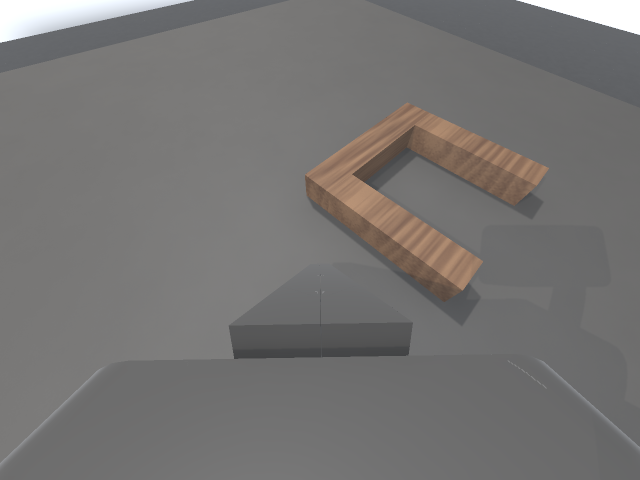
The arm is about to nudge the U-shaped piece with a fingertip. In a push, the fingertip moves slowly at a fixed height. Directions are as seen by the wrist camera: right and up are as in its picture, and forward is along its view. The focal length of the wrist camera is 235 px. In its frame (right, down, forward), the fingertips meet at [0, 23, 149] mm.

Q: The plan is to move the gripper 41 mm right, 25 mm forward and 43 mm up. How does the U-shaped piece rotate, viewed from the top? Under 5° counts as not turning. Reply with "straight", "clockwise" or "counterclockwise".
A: straight
